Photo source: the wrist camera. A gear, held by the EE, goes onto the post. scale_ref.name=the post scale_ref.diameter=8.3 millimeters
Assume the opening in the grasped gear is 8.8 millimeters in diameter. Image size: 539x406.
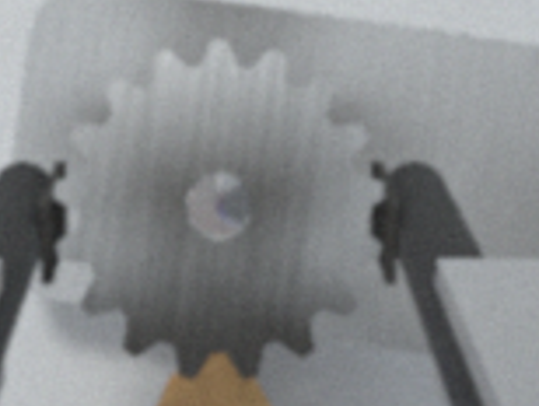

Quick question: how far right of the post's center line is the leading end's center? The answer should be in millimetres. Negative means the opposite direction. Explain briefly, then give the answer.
Leading end at (219, 204), post at (241, 204)
Gap along the axis ≈ 14.4 mm
Pushed straight on, it lands at (220, 185)
Its miss has a component of 21.5 px left
Scale that way ≈ 6.3 px/mm
Offset = 21.5 / 6.3 = 3.4 mm
Answer: -3.4
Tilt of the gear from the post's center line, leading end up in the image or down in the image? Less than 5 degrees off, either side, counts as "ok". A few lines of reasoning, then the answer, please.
Leading end at (219, 204)
10 mm back along its center line: (219, 205)
If it were straight, that would be at (218, 219)
The difference has a component of 13.9 px up in the image
At about 7.43 px/mm, that's 13.9 / 7.43 = 1.9 mm
Its rear end leans asin(1.9 / 10) = 11° that way, so its leading end points down in the image
Answer: Down
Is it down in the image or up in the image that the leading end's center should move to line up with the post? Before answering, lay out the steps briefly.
Leading end at (219, 204), post at (241, 204)
Gap along the axis ≈ 14.4 mm
Pushed straight on, it lands at (220, 185)
Its miss has a component of 19.0 px up in the image
Scale that way ≈ 6.35 px/mm
Offset = 19.0 / 6.35 = 3.0 mm
Answer: Down
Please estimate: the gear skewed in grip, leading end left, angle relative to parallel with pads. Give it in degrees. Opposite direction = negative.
0
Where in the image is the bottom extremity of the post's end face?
(241, 222)
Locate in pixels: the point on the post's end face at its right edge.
(260, 204)
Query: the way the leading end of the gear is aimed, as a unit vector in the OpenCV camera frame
[0.00, 0.22, 0.98]
